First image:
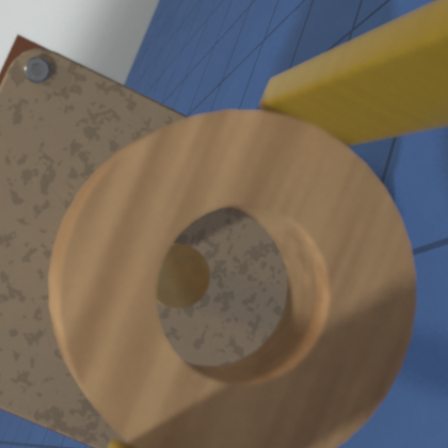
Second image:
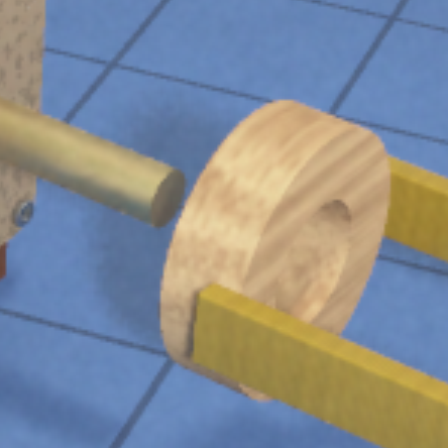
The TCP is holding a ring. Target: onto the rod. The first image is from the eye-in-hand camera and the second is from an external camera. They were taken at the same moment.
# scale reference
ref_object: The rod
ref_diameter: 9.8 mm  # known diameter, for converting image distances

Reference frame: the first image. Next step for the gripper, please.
It's lined up and straight, so slide it straight on.
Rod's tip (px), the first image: [179, 276]
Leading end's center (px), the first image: [211, 286]
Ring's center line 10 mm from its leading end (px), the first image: [235, 292]
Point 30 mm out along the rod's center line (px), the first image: [244, 292]
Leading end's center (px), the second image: [240, 235]
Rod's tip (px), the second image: [168, 198]
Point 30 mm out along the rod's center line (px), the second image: [330, 267]
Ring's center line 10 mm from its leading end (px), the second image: [295, 258]
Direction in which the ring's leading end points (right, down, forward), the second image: [-0.80, -0.38, 0.46]
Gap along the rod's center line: 1.38 cm
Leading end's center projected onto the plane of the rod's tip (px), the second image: [167, 204]
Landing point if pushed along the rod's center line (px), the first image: [185, 279]
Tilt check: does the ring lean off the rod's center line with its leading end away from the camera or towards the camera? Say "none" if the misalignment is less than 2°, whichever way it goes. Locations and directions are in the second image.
none
